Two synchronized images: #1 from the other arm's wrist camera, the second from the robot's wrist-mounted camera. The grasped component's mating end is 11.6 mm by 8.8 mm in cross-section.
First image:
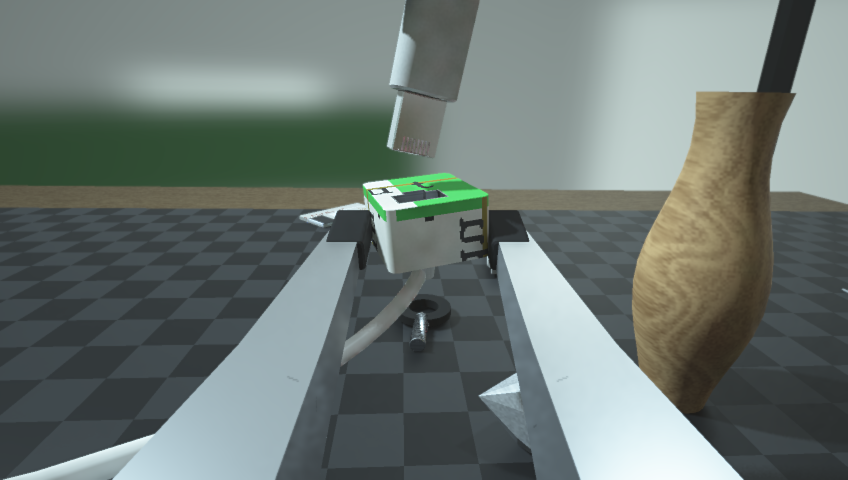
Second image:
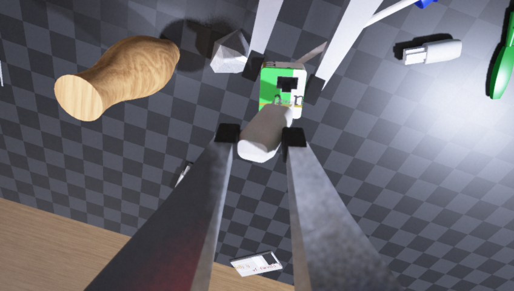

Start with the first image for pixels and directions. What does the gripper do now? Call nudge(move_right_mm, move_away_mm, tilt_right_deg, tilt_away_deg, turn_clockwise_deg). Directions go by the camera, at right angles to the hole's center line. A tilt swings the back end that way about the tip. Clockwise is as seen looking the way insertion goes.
nudge(1.5, -10.2, -16, -5, 0)
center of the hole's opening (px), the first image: (419, 196)
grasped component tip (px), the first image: (410, 152)
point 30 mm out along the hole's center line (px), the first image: (410, 69)
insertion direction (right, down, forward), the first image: [0.06, 0.93, 0.35]
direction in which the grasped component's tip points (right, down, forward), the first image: [-0.22, 0.94, 0.25]
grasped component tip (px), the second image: (284, 104)
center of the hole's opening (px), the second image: (287, 82)
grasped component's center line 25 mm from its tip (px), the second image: (272, 122)
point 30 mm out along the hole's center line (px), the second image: (290, 101)
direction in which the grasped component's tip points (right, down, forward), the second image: [0.33, -0.49, 0.81]
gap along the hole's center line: 9.4 mm
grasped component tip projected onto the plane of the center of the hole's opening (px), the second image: (283, 98)
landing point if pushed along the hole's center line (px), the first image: (412, 187)
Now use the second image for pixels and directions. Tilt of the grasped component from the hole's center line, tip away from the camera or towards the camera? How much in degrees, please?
4° away
